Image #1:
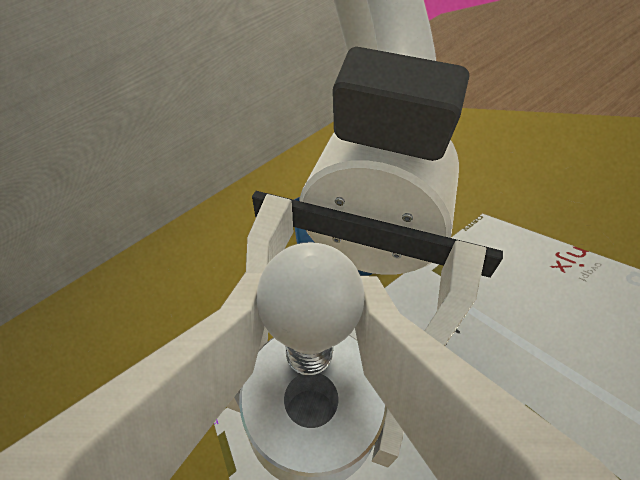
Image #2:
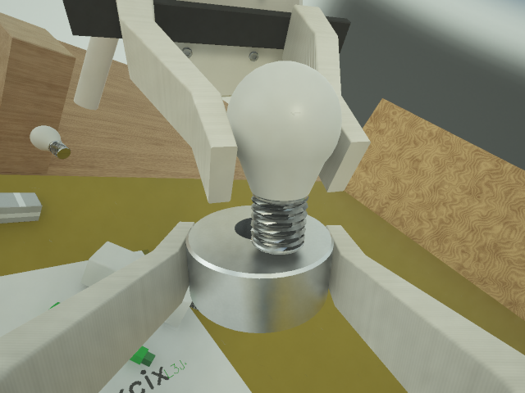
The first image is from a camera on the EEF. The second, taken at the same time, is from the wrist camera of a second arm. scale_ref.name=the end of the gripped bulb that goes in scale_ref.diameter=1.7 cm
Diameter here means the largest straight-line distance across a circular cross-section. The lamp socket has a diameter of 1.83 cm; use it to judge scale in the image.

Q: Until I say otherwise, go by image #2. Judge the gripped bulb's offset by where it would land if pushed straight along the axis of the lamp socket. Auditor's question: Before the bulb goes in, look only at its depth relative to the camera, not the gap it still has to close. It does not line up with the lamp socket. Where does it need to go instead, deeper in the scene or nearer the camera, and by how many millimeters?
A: Deeper in the scene, 13.5 mm

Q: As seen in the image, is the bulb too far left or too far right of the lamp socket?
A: Too far right

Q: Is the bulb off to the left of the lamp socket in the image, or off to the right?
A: It's off to the right.
